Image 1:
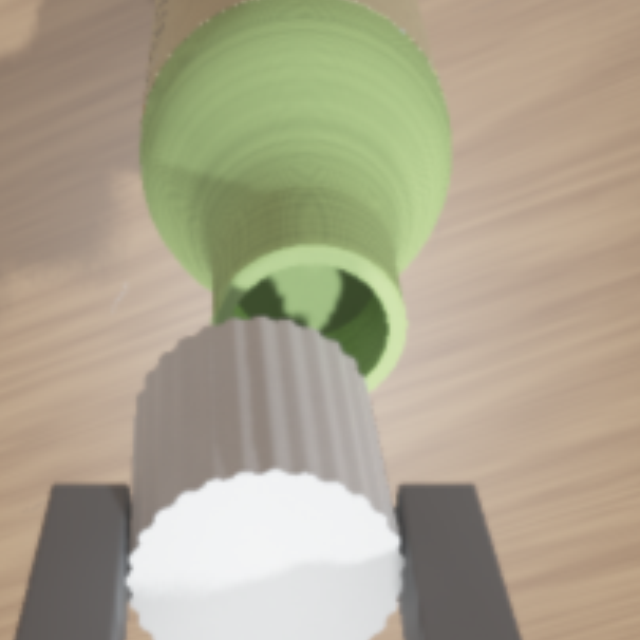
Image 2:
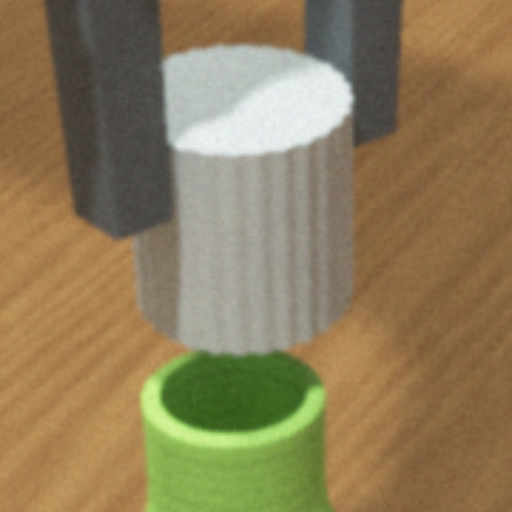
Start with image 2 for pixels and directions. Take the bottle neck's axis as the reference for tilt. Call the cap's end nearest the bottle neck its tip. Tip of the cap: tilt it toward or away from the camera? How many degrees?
Toward, 3°

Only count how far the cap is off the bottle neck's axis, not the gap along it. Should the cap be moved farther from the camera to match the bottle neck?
No

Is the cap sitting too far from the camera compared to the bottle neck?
Yes

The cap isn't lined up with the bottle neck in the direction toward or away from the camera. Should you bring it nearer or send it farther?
Nearer

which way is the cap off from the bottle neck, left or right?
right
